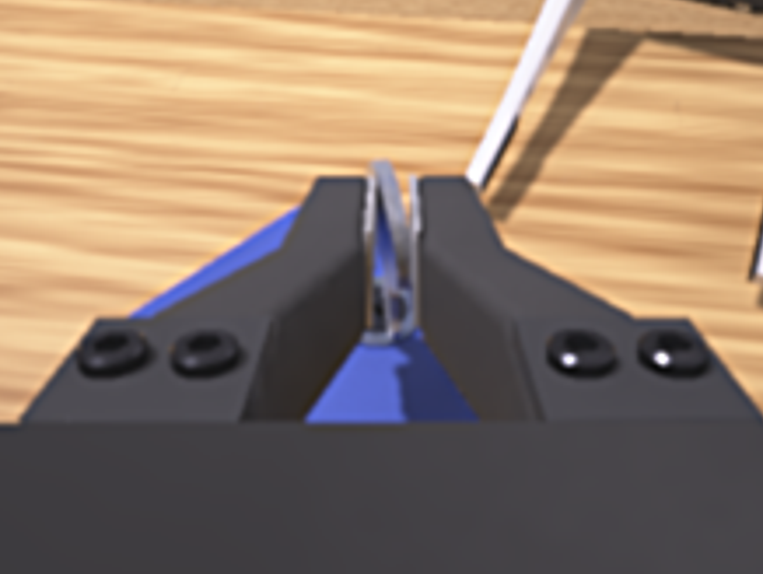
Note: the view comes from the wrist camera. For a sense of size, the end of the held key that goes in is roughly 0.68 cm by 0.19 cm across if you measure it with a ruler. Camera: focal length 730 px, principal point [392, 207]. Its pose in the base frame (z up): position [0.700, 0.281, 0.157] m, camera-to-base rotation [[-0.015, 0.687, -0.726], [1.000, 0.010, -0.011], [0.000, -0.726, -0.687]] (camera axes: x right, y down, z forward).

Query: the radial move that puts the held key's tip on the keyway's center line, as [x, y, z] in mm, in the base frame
[-7.7, -3.6, 0.0]
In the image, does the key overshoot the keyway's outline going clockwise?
Yes.
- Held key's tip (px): [393, 335]
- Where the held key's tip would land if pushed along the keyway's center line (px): [393, 339]
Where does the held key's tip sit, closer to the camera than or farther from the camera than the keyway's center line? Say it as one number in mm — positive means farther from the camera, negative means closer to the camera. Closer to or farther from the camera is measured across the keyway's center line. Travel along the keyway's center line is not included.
-7.8
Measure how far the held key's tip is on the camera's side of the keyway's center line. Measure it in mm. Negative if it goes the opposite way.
7.8
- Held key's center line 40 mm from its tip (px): [387, 192]
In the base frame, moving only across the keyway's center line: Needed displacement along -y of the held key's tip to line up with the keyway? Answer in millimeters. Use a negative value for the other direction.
3.6
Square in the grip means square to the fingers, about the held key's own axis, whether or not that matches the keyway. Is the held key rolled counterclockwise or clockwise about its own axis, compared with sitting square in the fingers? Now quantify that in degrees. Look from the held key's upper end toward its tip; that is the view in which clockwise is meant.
Unclear from this view: probably between 11 degrees clockwise and 22 degrees counterclockwise. I'd look again from closer, or from another side.
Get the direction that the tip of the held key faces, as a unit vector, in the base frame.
[-0.02, 0.03, -1.00]
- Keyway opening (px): [377, 309]
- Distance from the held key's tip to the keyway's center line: 8.5 mm
